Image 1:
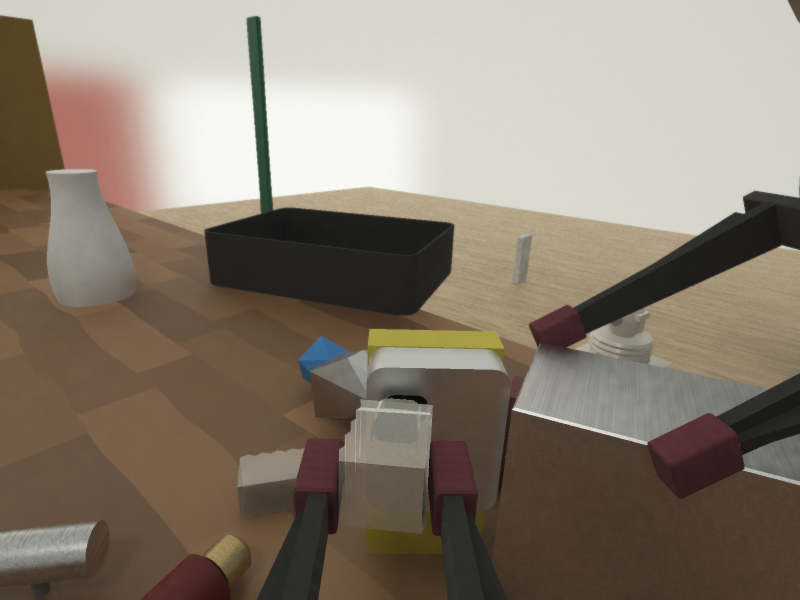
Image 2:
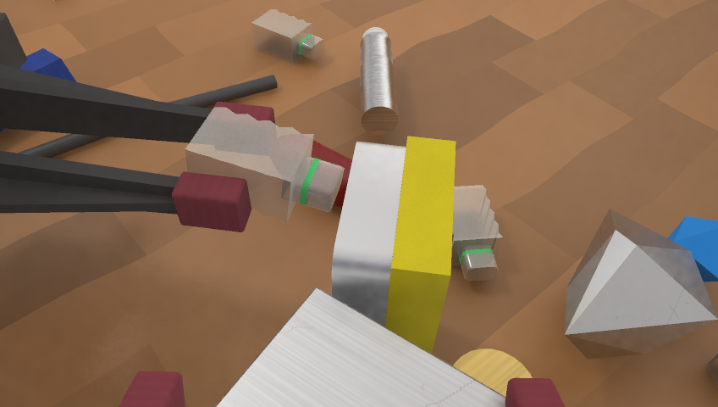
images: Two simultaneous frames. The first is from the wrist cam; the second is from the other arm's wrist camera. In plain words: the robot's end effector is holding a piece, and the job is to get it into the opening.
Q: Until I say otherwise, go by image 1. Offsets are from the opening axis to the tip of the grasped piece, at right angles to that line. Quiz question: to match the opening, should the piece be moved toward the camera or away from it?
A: Away from it
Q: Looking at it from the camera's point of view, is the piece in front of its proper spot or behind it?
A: front
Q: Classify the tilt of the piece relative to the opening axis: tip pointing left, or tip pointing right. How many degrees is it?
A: right, 6 deg
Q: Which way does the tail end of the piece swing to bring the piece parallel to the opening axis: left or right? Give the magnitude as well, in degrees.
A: right, 6 deg
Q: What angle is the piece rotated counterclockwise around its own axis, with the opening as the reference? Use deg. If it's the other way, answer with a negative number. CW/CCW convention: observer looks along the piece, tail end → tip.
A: 0
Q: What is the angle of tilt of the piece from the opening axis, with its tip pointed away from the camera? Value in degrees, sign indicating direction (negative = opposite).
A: 8
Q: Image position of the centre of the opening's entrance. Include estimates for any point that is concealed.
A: (405, 409)
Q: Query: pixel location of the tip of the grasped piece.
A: (399, 413)
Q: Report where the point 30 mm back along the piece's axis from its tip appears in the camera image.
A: (385, 475)
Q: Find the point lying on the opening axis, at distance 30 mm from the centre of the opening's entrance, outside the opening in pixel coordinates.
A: (408, 484)
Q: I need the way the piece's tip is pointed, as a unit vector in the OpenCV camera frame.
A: [0.11, -0.21, 0.97]
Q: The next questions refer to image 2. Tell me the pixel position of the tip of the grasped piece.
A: (337, 189)
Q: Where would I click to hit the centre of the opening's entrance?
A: (351, 200)
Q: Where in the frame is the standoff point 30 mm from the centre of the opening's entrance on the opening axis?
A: (238, 186)
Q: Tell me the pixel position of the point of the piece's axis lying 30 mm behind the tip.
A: (228, 156)
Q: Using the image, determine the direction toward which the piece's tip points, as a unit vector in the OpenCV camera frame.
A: [0.95, 0.29, -0.05]
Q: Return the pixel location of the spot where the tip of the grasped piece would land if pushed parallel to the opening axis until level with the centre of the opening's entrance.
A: (352, 191)
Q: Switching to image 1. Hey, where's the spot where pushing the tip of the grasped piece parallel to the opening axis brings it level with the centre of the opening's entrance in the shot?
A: (399, 405)
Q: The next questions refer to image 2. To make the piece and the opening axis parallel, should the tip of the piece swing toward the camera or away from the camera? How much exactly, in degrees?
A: toward, 1 deg
